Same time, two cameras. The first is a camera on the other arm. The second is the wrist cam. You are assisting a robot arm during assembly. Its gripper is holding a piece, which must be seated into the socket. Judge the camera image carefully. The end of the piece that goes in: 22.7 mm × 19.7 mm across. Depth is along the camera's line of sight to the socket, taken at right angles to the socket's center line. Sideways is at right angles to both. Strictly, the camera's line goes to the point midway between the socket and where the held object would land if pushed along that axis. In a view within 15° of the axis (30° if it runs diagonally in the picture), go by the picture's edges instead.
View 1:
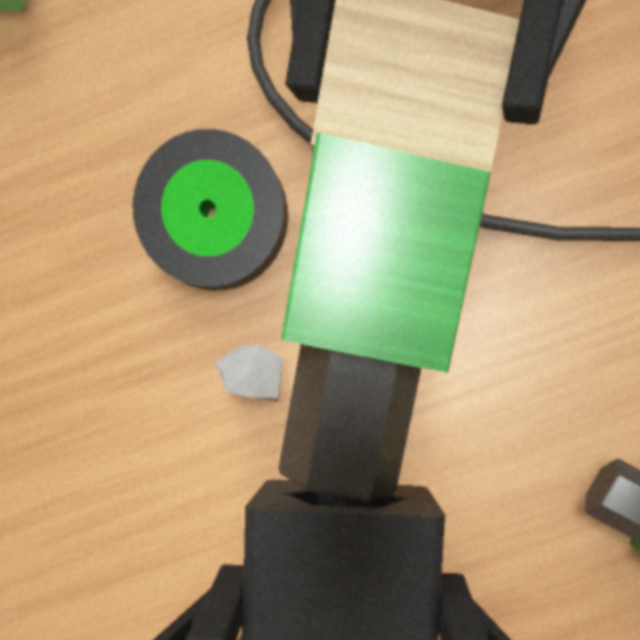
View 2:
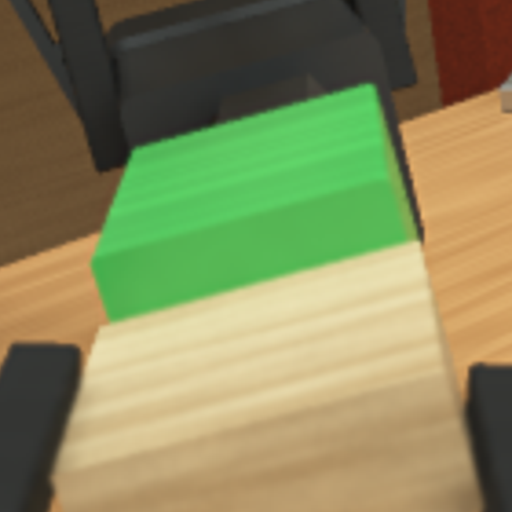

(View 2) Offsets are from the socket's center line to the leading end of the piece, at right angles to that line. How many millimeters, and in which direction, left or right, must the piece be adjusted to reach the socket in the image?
2.4 mm, left

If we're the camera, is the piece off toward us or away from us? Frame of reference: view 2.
toward us

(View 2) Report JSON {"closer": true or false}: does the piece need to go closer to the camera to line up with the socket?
{"closer": false}

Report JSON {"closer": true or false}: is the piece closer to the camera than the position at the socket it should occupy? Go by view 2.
{"closer": true}

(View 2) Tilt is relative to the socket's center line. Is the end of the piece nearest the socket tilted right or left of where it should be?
right

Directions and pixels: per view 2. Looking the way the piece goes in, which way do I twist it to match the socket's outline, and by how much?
Clockwise, 2°

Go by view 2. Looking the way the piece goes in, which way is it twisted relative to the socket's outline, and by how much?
Counterclockwise, 2°
